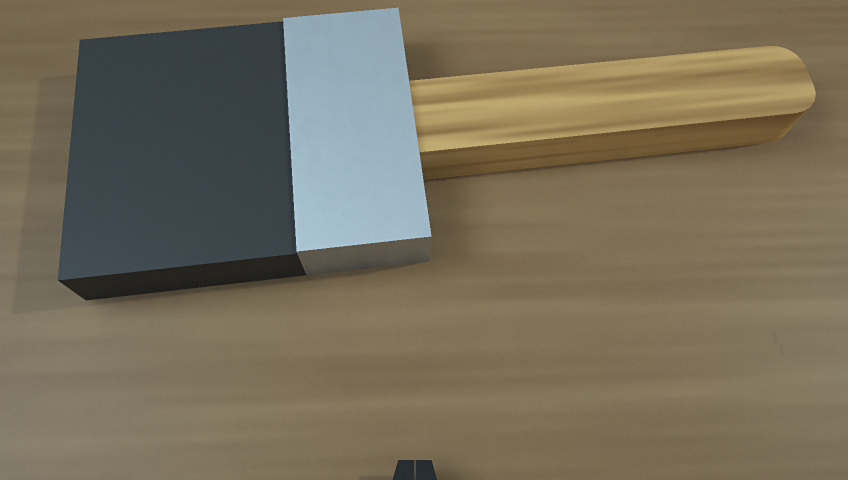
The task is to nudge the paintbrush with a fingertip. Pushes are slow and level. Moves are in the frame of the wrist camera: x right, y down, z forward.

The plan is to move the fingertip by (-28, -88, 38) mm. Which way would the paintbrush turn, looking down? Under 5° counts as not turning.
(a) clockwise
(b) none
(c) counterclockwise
a
